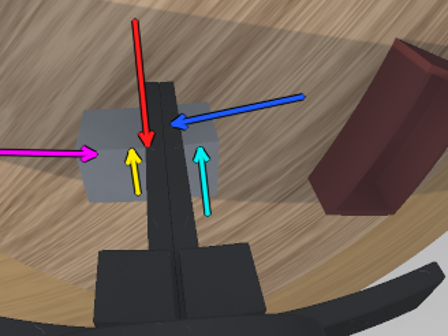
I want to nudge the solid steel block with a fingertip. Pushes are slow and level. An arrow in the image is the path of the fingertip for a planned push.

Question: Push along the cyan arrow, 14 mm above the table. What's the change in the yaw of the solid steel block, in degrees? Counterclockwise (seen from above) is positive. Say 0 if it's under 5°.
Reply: 30
